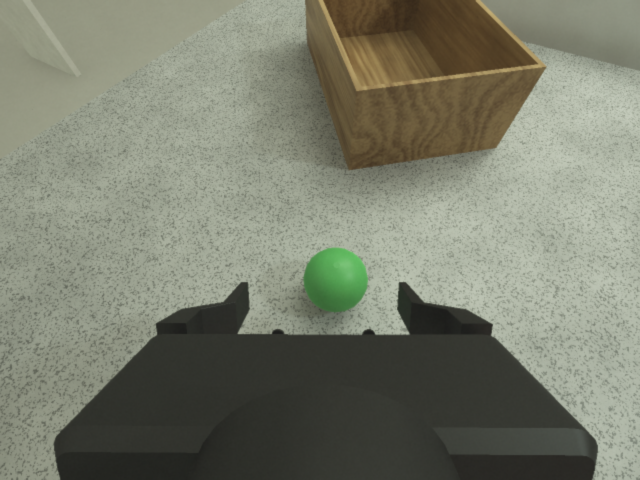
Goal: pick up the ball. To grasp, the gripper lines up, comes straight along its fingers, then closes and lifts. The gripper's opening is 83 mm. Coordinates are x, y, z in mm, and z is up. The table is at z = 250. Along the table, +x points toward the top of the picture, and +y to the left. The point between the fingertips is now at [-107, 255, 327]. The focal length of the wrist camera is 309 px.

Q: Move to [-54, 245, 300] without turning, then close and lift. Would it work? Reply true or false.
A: false

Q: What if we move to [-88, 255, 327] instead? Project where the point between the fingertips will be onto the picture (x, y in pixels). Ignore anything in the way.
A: [323, 265]

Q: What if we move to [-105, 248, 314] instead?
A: [334, 300]

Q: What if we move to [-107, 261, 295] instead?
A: [313, 314]

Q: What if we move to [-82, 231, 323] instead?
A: [361, 258]
